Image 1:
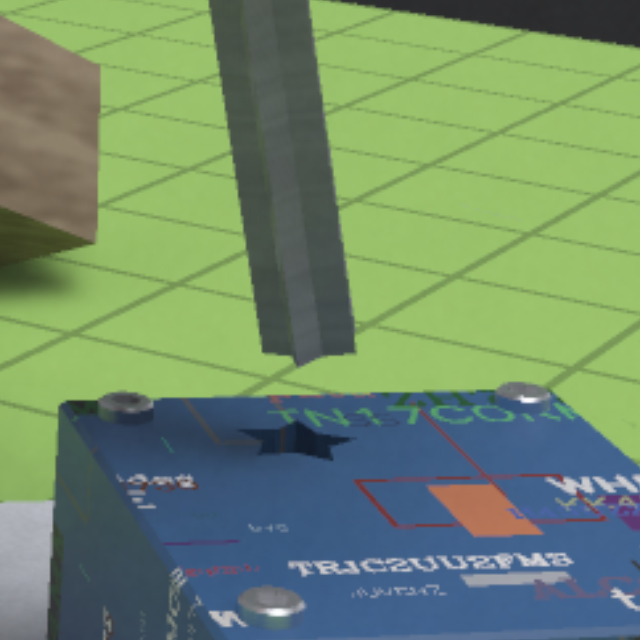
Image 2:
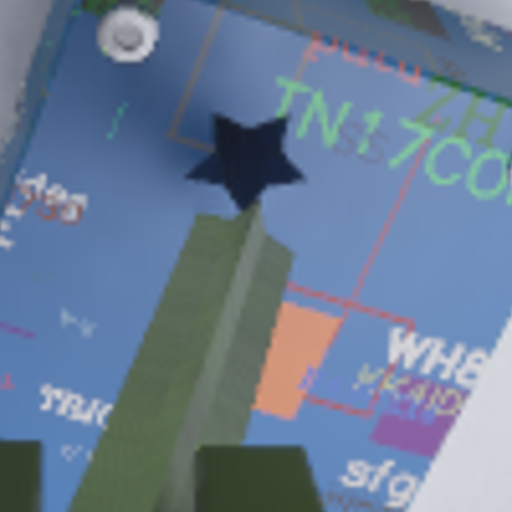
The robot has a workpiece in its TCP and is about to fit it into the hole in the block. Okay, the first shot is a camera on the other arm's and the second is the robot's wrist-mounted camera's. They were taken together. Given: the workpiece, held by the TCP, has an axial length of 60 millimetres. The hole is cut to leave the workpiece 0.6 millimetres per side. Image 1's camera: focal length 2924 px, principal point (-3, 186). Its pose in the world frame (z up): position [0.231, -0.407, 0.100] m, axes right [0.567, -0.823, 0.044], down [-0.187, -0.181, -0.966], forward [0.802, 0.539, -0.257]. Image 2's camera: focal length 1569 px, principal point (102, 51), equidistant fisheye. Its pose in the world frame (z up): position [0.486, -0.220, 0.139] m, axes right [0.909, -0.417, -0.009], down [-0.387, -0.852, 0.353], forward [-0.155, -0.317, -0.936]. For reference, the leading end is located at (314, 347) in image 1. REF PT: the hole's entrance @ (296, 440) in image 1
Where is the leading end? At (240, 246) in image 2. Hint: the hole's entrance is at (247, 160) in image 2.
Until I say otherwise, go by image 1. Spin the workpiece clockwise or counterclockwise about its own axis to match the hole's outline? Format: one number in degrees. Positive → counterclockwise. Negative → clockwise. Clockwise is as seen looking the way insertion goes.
-19

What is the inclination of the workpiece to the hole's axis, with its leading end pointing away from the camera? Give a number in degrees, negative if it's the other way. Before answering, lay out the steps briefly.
If it were straight, the workpiece would be seen about 72° from end-on
It's seen about 68° from end-on
Its back end leans 72 - 68 = 4° towards the camera, so its leading end points away from the camera
Answer: 4

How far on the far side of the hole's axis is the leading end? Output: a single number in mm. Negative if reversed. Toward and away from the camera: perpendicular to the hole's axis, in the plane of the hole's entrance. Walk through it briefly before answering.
Image 1: leading end at (314, 347), hole at (296, 440)
Image 2: leading end at (240, 246), hole at (247, 160)
Let g be the gap along the axis, d the offset away from image 1's camera, and s the offset to the right in image 1
s ≈ 1.0 mm
In image 1 it looks 9.0 mm out along the axis: 0.94 g + 0.33 d = 9.0
In image 2 it looks -2.0 mm across the axis (right is positive): 0.76 d + 0.65 s = -2.0
Solving: g = 10.8 mm, d = -3.5 mm
Answer: -3.5
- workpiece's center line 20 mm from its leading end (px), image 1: (285, 150)
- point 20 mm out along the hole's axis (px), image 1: (310, 244)
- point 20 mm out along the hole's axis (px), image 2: (265, 261)
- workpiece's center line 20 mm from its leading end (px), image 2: (204, 349)
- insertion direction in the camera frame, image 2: [0.01, -0.35, 0.94]
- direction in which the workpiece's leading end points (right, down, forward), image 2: [0.22, -0.29, 0.93]
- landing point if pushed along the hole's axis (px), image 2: (232, 193)
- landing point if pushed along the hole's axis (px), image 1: (306, 453)

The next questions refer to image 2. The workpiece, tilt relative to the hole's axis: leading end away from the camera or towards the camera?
away

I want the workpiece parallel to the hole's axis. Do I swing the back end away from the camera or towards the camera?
away

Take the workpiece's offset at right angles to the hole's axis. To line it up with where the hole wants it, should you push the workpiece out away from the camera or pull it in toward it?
Pull in

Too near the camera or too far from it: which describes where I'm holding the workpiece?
Too far from it.
